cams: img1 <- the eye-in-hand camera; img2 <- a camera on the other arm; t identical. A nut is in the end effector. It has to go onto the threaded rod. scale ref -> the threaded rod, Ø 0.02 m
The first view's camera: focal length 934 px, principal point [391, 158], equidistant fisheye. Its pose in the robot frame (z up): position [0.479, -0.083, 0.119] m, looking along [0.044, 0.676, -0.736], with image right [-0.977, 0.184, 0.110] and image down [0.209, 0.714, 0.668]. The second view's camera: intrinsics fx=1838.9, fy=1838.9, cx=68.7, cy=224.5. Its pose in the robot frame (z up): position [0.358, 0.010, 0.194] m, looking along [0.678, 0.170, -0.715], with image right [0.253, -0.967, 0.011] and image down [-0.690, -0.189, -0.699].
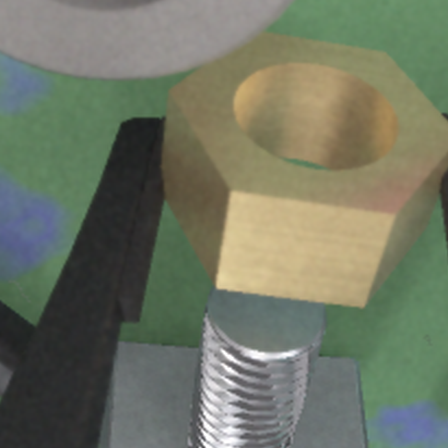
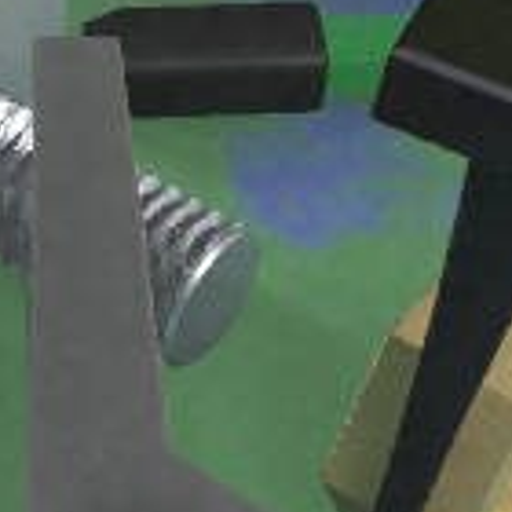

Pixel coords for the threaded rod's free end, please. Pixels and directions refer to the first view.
[267, 307]
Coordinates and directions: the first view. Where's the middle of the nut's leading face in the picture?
[294, 209]
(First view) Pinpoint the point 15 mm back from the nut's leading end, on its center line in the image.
[314, 125]
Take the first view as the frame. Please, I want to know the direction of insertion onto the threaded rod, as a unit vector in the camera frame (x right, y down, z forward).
[-0.23, 0.74, 0.63]
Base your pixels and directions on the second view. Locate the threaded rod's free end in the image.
[217, 301]
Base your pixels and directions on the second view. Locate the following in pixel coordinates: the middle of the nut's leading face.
[405, 384]
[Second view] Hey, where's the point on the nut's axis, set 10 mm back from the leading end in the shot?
[481, 428]
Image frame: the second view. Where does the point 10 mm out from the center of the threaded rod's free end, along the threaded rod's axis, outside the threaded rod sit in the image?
[284, 340]
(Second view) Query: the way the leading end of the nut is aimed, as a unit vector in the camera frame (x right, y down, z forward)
[-0.78, -0.45, 0.43]
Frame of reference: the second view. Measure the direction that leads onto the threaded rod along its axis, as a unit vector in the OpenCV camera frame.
[-0.78, -0.45, 0.43]
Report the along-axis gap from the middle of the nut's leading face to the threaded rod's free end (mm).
26.3 mm
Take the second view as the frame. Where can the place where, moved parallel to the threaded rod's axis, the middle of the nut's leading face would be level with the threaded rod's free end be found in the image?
[219, 278]
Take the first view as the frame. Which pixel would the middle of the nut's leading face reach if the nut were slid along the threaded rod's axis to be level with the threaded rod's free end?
[267, 327]
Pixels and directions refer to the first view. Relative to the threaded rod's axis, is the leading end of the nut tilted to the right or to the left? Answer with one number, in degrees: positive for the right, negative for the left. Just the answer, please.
0
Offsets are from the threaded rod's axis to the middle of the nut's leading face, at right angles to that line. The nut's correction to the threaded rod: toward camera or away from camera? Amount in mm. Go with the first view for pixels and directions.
Away from camera, 4.0 mm.
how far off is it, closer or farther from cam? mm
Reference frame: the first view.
closer, 4.0 mm
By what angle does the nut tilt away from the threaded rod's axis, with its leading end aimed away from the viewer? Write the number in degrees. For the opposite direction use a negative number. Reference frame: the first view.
0
